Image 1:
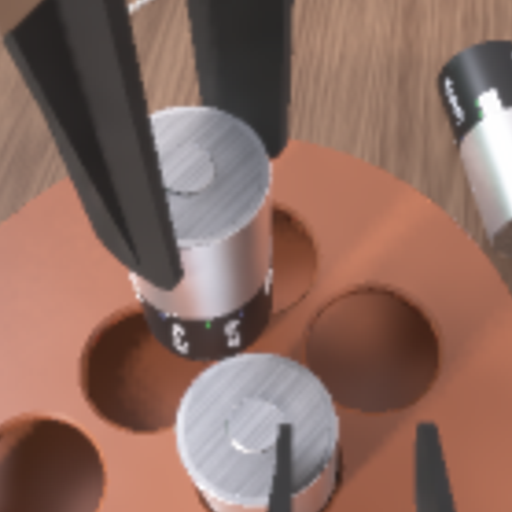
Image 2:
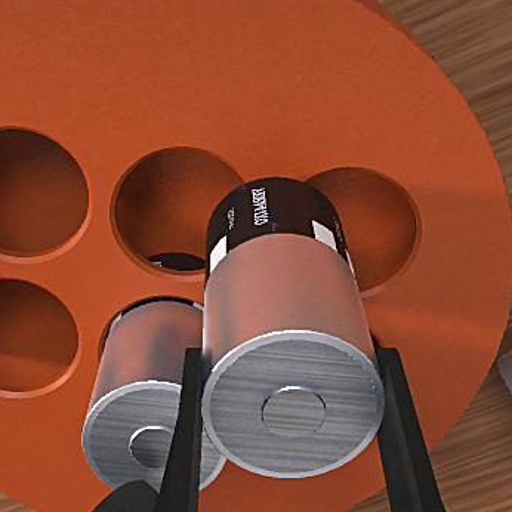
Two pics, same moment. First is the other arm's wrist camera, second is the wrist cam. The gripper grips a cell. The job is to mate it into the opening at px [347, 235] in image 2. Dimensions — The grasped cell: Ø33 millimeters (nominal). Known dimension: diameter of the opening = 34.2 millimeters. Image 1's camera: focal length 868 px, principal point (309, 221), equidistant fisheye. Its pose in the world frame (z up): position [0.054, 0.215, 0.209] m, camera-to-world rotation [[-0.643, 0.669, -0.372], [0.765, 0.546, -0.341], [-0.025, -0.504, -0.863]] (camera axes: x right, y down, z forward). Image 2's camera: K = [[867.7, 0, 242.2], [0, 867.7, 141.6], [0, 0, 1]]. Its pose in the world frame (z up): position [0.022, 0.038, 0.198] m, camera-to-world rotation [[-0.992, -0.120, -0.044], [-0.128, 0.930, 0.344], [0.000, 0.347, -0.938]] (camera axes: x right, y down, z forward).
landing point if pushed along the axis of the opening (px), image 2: (273, 231)
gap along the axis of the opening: 0.0035 m
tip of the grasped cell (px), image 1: (208, 302)
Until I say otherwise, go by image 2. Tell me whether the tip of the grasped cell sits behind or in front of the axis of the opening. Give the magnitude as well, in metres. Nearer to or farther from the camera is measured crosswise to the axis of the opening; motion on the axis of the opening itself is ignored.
in front, 0.0043 m
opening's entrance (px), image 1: (252, 257)
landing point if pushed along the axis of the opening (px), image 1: (209, 307)
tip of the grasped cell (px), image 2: (274, 237)
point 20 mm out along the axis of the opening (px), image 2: (357, 275)
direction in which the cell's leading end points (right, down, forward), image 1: [-0.03, 0.50, 0.87]
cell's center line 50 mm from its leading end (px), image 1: (190, 201)
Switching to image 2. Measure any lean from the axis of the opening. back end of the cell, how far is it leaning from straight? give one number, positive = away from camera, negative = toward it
+3.2°
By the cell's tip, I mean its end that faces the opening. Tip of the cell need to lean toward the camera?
No
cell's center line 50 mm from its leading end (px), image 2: (288, 369)
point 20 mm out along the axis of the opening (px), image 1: (246, 219)
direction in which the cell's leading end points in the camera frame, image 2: [-0.02, -0.40, 0.92]
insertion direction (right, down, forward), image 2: [0.00, -0.35, 0.94]
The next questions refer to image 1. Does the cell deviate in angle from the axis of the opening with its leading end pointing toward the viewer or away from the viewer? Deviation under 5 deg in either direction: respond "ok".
ok
